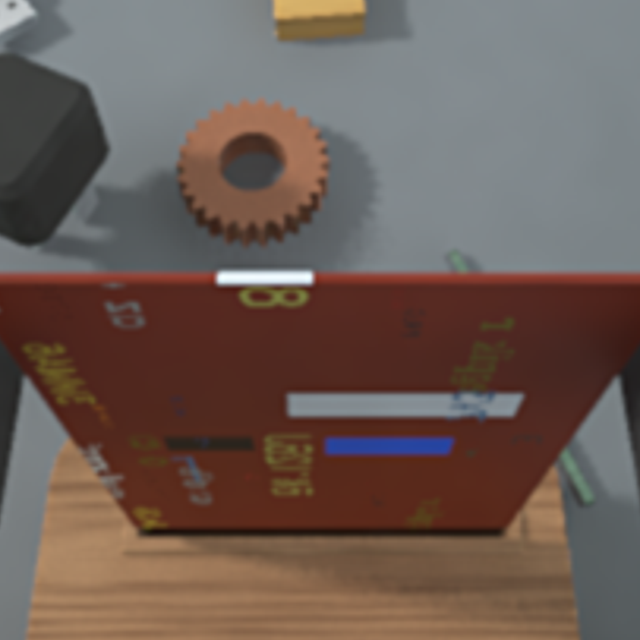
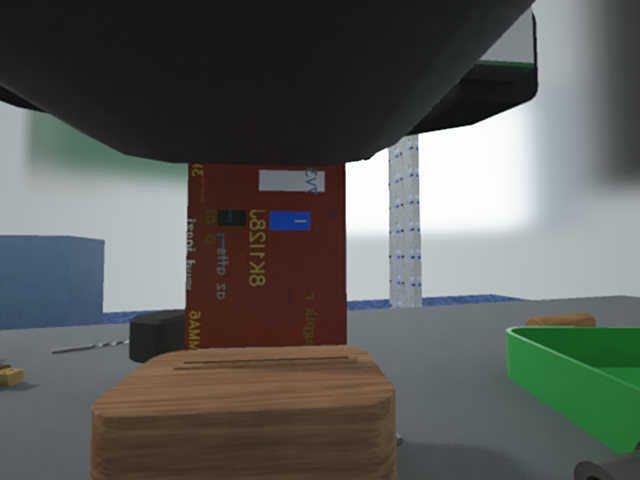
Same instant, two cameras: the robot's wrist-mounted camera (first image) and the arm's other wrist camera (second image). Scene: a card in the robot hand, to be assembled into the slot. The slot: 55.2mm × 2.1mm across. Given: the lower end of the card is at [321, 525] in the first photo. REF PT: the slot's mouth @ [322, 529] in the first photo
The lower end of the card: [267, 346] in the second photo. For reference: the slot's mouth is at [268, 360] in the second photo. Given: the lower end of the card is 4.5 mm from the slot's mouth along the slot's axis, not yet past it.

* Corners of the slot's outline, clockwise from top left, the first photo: [140, 522], [505, 522], [506, 537], [139, 537]
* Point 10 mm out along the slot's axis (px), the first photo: [322, 514]
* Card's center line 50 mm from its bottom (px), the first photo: [321, 421]
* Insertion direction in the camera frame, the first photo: [0.00, 0.57, 0.82]
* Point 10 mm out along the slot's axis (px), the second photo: [268, 330]
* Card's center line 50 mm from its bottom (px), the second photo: [268, 199]
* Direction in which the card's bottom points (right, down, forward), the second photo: [0.00, 1.00, -0.05]
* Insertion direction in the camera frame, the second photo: [0.00, 1.00, -0.04]
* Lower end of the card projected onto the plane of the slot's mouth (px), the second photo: [267, 360]
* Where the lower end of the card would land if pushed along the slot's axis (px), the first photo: [321, 532]

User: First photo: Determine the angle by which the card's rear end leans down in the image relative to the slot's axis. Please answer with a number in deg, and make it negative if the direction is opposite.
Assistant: 0
